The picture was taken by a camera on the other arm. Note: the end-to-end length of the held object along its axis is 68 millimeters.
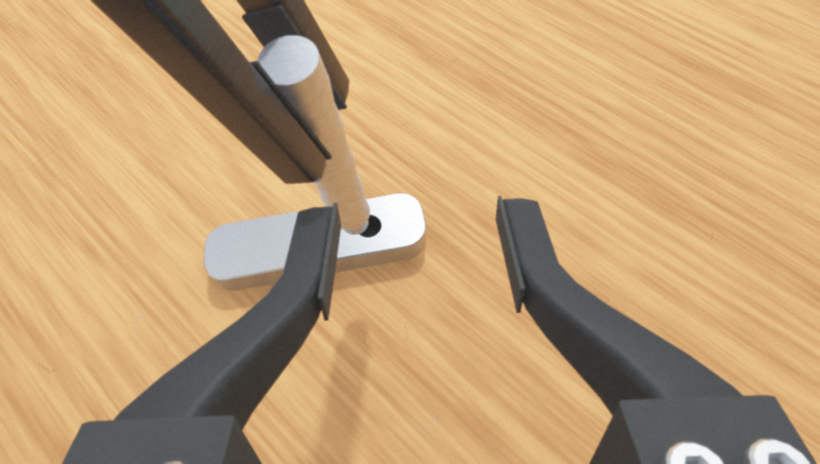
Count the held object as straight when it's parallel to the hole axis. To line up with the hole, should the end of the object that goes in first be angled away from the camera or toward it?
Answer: toward
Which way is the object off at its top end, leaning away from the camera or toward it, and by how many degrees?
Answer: Toward the camera, 4.9°
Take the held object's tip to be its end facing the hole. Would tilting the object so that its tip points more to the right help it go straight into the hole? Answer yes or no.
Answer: no
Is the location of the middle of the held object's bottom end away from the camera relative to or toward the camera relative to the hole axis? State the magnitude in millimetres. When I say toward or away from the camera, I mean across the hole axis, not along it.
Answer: toward, 10 mm
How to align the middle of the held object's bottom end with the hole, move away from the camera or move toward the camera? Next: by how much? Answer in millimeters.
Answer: away, 10 mm
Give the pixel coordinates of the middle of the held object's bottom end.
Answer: (355, 223)
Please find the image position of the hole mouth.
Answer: (368, 225)
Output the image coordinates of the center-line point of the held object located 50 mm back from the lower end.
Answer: (313, 122)
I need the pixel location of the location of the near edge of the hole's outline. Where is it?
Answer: (371, 236)
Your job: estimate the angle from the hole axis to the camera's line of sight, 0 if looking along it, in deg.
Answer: 29.4°
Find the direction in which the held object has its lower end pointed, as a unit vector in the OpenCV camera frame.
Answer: [0.05, 0.37, 0.93]
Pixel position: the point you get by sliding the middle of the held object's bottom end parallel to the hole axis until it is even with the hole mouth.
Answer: (364, 253)
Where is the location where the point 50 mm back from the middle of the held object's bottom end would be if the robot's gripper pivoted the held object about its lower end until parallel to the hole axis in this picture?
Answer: (319, 104)
